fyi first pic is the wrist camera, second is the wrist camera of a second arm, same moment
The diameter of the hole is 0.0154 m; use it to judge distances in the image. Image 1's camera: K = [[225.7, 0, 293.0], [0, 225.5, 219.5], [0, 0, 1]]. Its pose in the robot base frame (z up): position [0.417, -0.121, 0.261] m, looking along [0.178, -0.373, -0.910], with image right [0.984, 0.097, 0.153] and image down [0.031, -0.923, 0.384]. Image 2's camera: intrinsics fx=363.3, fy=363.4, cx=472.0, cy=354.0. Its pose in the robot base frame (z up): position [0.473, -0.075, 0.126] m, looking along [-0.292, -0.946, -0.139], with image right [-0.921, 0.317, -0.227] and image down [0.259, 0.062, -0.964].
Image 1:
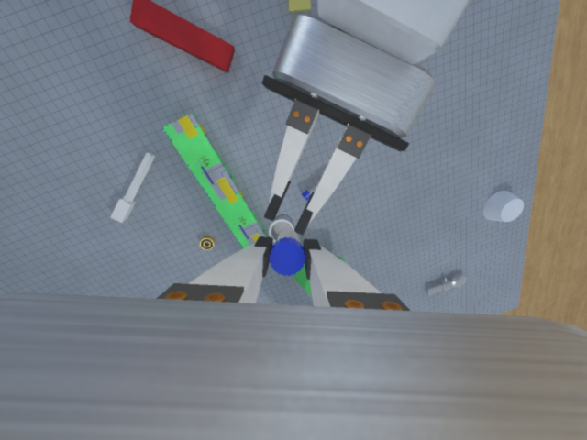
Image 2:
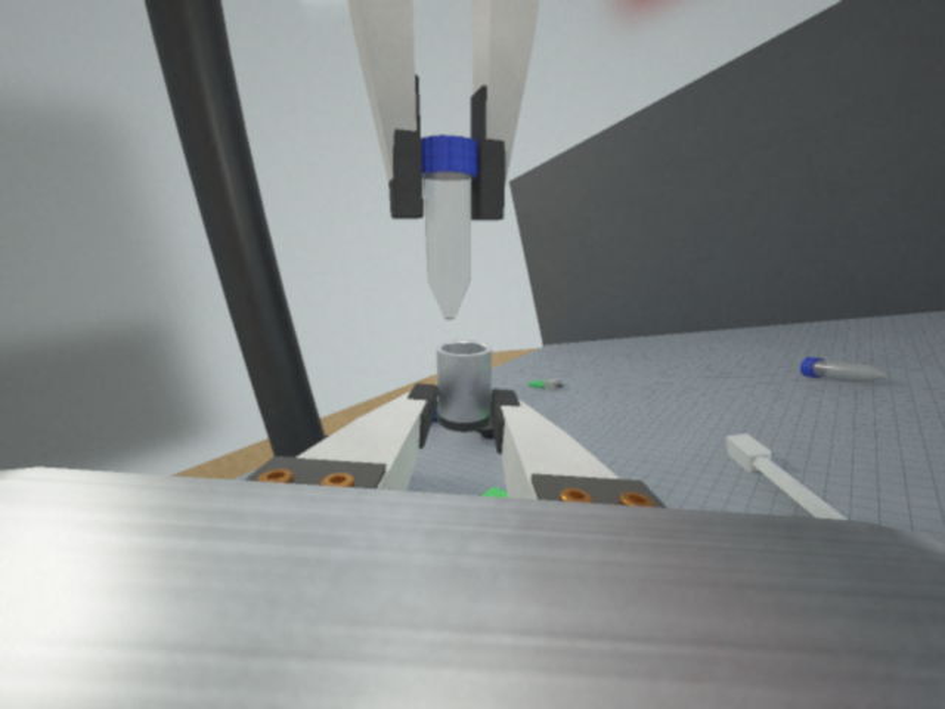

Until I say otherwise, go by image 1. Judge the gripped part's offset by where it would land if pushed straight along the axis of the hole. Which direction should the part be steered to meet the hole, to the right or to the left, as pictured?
It should be steered to the left.

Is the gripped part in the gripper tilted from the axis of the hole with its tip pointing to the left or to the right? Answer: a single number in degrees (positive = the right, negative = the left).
0

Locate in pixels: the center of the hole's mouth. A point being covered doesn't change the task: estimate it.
(281, 232)

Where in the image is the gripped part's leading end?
(288, 235)

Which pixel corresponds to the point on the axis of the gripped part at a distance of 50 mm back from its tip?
(287, 258)

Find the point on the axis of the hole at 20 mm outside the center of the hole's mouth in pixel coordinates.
(280, 238)

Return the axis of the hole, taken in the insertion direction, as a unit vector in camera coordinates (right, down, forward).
[-0.01, -0.16, 0.99]

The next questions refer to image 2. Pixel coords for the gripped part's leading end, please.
(449, 318)

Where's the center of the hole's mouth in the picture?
(464, 347)

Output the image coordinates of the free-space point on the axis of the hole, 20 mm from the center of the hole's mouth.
(463, 287)

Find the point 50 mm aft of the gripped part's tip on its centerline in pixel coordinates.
(446, 144)

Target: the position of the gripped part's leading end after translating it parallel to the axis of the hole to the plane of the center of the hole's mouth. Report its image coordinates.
(450, 349)

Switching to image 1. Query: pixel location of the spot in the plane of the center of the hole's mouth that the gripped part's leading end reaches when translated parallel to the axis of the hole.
(288, 232)

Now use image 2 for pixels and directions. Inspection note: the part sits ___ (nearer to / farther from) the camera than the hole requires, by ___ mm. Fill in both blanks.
Nearer to, 2.1 mm
